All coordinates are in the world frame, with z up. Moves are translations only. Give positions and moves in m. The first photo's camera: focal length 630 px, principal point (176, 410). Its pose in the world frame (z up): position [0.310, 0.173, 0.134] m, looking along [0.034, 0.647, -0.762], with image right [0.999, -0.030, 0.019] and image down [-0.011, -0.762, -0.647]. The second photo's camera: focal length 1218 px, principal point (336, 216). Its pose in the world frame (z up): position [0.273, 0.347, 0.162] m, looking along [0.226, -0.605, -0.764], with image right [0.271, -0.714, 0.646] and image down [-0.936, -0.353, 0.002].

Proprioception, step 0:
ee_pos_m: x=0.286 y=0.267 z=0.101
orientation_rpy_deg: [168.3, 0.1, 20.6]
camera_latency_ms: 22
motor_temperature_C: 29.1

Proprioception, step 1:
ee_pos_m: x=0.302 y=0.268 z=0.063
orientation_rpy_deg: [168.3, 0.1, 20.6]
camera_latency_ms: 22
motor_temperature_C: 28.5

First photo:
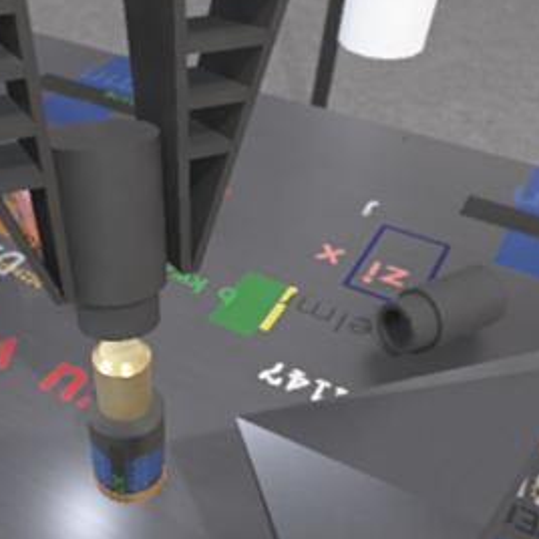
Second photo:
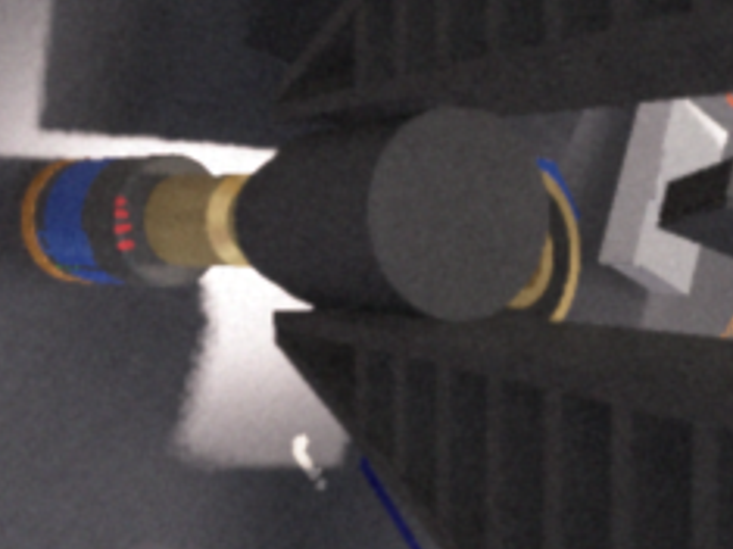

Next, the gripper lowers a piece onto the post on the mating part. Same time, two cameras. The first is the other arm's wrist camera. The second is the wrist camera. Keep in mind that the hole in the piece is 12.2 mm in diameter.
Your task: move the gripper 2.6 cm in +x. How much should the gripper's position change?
x=0.026 y=0.000 z=0.000
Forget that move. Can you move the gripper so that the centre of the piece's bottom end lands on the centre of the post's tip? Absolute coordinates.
x=0.302 y=0.268 z=0.055
